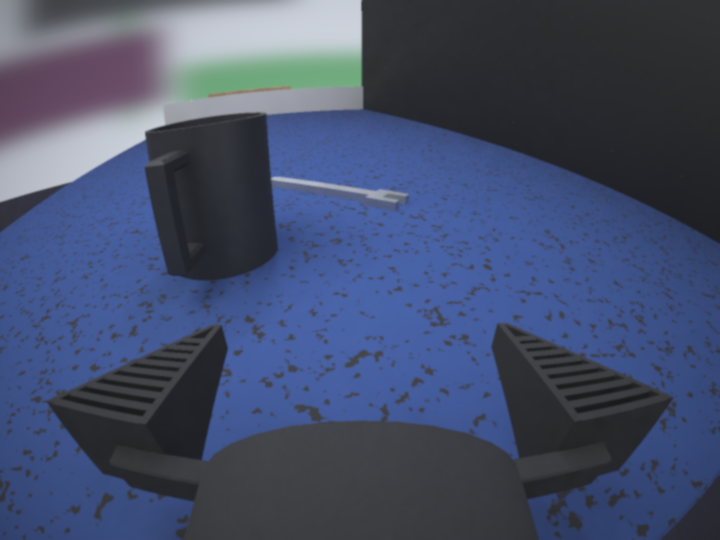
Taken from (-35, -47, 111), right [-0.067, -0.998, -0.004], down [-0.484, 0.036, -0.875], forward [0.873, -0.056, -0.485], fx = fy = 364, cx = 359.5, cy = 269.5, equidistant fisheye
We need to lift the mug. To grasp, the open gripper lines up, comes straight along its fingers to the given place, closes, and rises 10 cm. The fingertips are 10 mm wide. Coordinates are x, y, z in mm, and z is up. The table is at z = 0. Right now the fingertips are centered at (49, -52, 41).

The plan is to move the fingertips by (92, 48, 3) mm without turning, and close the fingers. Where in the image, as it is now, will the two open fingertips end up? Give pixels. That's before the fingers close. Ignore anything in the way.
(184, 224) and (335, 219)

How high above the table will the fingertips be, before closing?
44 mm

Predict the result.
A finger hits the mug on the way in.

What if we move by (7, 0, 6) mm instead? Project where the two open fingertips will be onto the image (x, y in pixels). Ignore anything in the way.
(226, 307) and (490, 306)

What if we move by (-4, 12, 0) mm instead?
(185, 345) and (461, 348)

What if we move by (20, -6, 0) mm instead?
(254, 301) and (488, 299)

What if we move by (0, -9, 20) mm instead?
(241, 279) and (535, 277)

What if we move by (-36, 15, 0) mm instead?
(143, 423) and (486, 434)

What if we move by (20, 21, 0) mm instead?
(185, 302) and (417, 303)

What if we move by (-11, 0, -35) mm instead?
(242, 431) and (481, 429)

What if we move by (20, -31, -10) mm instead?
(325, 322) and (539, 316)
